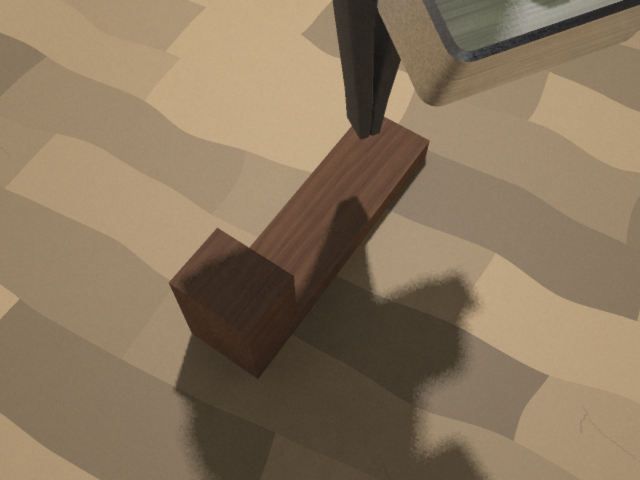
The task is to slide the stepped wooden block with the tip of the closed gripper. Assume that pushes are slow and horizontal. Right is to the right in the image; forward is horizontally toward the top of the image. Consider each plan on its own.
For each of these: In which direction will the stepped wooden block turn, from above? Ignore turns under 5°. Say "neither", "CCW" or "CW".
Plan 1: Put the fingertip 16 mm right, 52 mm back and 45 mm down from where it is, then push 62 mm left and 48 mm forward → CCW
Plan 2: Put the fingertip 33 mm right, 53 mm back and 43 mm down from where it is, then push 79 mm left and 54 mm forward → CCW
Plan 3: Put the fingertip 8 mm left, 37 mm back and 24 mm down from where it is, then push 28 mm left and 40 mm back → CW
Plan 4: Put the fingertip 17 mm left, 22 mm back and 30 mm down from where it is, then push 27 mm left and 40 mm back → neither
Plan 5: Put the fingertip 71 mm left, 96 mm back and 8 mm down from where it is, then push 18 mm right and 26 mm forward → neither
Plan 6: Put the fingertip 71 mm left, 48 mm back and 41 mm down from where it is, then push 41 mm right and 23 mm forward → CW
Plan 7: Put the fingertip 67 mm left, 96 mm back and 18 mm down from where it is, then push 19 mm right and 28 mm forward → neither
